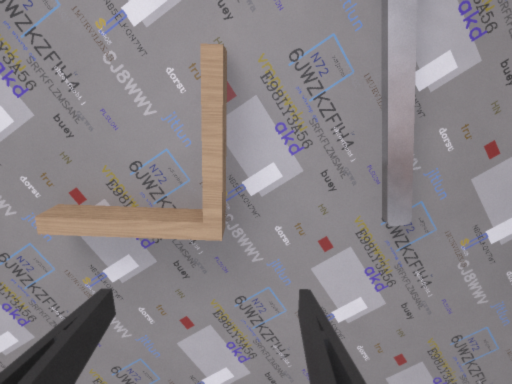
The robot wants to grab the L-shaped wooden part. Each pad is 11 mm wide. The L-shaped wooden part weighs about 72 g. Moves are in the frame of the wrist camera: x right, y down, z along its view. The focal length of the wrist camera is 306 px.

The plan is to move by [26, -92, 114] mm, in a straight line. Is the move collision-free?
No.

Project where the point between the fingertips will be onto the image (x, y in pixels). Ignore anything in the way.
[265, 124]

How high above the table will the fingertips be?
15 mm
